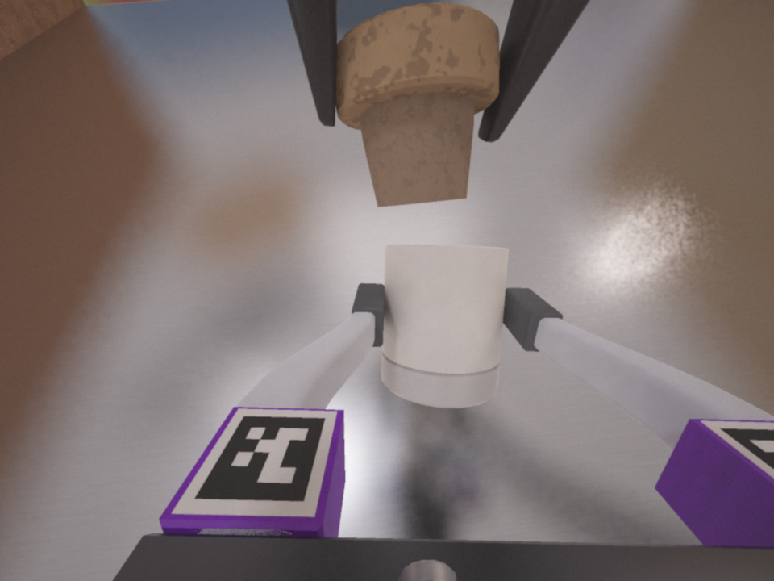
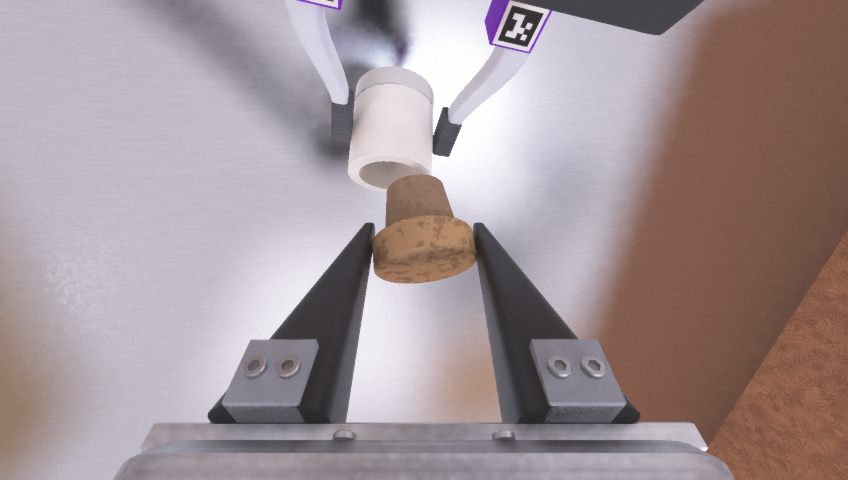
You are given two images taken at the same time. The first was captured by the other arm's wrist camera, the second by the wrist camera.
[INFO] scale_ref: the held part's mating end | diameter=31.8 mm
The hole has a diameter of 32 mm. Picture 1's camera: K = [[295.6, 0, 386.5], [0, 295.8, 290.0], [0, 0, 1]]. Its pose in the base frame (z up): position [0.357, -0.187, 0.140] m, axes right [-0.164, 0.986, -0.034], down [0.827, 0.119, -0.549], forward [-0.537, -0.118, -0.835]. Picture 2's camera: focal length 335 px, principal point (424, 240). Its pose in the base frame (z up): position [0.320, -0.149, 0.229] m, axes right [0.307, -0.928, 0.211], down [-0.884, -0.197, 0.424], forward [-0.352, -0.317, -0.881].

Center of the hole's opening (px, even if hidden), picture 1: (444, 247)
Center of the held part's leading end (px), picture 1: (421, 202)
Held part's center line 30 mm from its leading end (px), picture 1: (414, 91)
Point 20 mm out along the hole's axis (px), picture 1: (447, 190)
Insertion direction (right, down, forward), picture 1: [-0.03, 0.99, 0.12]
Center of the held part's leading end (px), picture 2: (415, 191)
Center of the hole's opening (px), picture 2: (390, 176)
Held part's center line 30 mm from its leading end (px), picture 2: (423, 249)
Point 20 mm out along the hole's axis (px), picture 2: (387, 213)
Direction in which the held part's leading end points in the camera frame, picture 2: [-0.13, -0.91, 0.40]
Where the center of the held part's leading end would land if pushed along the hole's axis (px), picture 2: (416, 166)
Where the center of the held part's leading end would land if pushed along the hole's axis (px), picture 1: (419, 245)
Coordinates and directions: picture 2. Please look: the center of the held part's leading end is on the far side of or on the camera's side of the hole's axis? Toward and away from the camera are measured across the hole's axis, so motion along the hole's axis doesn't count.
Camera's side
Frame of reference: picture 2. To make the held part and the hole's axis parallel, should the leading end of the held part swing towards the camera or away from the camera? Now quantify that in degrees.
Towards, 9 degrees
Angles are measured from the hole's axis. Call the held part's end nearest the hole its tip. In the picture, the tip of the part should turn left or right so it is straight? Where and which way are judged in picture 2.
right
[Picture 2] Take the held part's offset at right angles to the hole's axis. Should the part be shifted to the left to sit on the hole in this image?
Yes
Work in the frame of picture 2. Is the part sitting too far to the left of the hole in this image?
No
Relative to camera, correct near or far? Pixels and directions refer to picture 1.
Far
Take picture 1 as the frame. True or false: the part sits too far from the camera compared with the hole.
False
